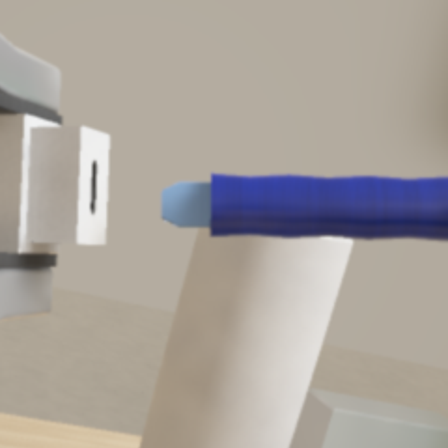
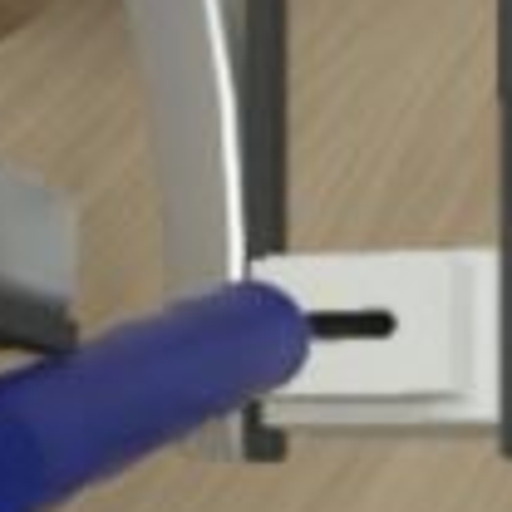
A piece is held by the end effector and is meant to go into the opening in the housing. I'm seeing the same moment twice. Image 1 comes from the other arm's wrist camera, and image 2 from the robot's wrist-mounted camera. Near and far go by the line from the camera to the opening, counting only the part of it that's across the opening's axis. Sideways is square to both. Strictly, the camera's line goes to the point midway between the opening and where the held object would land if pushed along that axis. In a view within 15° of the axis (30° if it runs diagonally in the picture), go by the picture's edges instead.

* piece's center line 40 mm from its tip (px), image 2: (71, 419)
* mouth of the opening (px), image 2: (347, 325)

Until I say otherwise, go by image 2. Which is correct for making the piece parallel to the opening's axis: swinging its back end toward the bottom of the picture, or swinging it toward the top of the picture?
up
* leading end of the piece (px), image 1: (161, 204)

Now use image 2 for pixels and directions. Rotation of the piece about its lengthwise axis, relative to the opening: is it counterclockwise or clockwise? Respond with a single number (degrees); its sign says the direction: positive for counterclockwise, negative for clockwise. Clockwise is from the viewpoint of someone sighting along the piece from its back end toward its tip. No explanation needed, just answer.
-13
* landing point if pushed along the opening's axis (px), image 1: (95, 203)

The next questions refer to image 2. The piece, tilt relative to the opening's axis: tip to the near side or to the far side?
far side

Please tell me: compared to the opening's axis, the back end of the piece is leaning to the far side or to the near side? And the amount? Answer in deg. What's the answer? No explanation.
near side, 7°
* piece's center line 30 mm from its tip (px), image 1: (385, 208)
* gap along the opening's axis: 10 mm
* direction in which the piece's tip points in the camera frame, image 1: [-1.00, -0.01, 0.08]

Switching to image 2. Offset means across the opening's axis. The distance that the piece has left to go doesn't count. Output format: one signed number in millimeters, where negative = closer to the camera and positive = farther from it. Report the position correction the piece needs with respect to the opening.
-2

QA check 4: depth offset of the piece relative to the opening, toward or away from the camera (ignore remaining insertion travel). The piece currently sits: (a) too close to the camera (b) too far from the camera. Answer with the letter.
b
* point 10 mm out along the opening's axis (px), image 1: (162, 188)
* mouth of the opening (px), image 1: (93, 187)
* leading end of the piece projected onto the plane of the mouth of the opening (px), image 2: (320, 339)
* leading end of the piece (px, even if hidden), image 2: (279, 323)
